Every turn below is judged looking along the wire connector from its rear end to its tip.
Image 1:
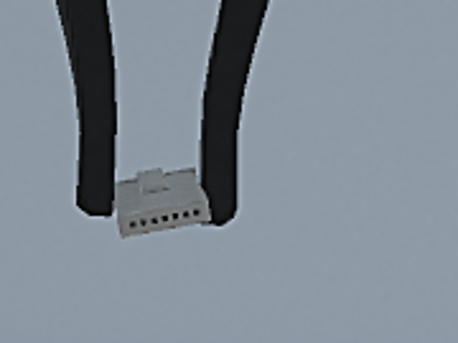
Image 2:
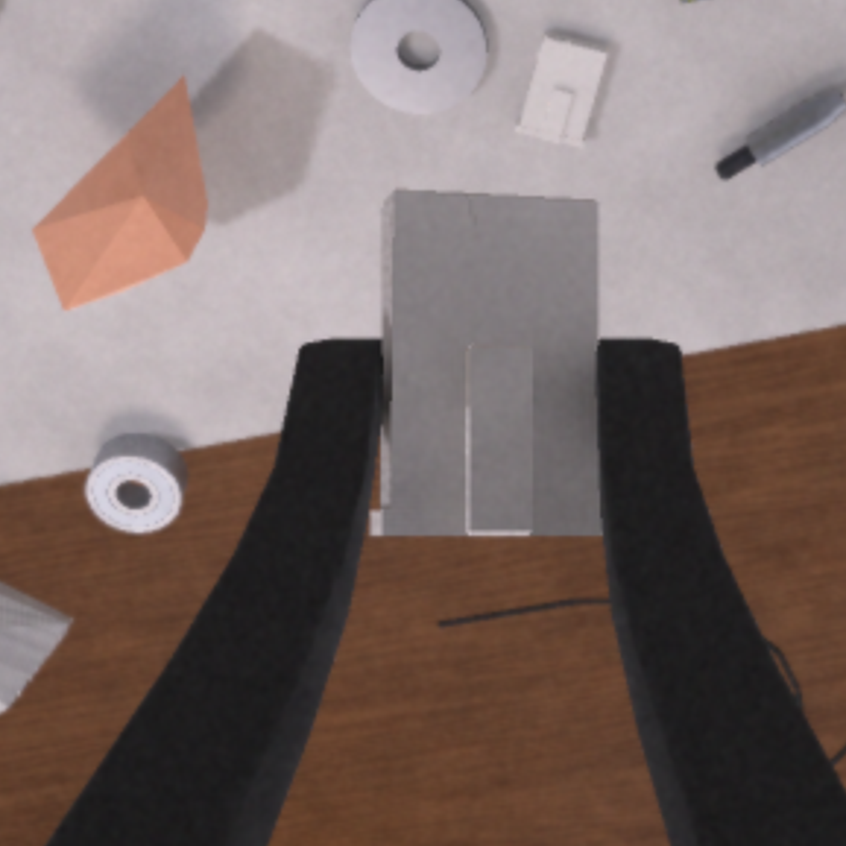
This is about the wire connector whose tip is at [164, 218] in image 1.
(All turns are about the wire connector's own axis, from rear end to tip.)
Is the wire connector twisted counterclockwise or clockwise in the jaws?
Clockwise
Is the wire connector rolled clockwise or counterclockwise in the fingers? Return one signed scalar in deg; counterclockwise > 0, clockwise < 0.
-16
